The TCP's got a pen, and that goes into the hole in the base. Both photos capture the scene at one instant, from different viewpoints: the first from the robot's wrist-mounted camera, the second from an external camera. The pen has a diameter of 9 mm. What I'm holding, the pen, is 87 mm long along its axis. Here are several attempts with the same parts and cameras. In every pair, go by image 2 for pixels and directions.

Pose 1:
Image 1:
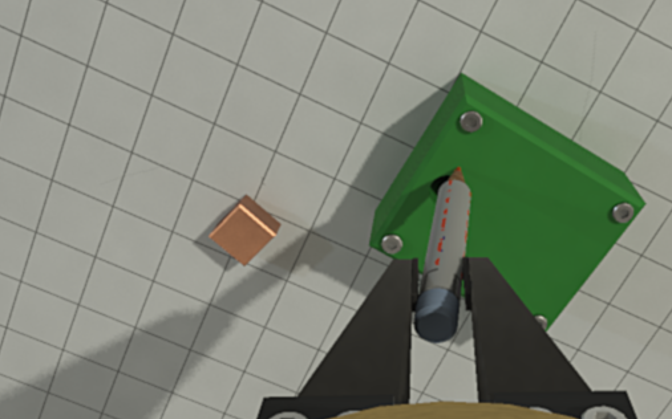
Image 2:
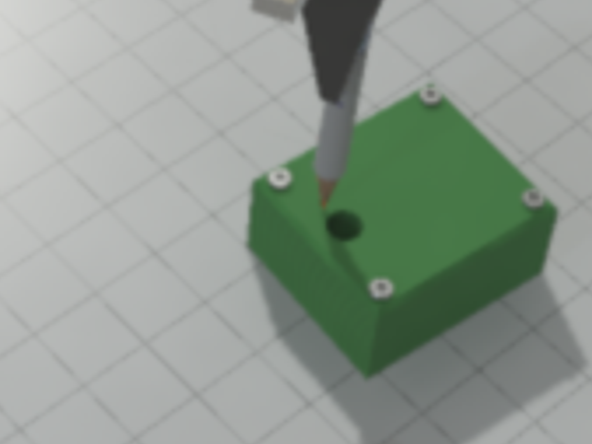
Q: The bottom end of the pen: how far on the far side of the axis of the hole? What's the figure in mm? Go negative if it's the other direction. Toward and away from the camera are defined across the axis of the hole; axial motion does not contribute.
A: +5.3
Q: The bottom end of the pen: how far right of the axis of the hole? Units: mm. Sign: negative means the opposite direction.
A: -6.5
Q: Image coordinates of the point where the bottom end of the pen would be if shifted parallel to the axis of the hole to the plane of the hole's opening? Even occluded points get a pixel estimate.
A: [323, 207]
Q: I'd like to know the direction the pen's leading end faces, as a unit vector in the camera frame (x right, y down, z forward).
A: [-0.07, 0.58, 0.81]

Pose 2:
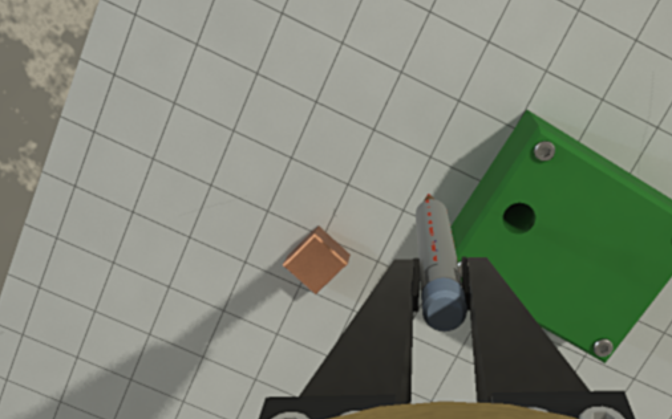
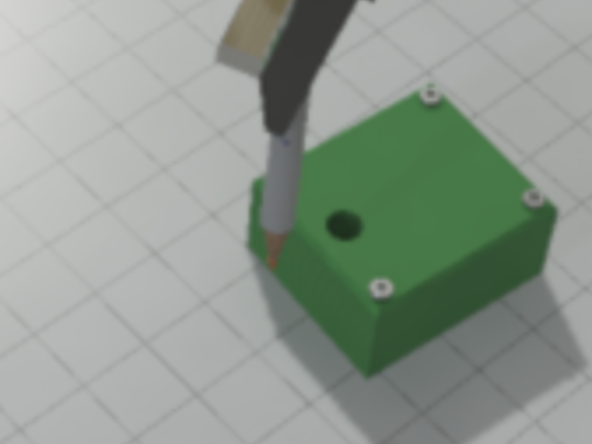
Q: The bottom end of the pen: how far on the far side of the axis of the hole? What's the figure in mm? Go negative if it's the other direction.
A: -25.0
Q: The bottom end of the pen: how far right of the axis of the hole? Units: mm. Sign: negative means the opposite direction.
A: -18.0
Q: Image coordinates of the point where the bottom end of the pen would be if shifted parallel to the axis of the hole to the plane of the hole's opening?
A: [269, 290]
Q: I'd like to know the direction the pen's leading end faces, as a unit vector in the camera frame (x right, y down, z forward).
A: [-0.07, 0.68, 0.73]
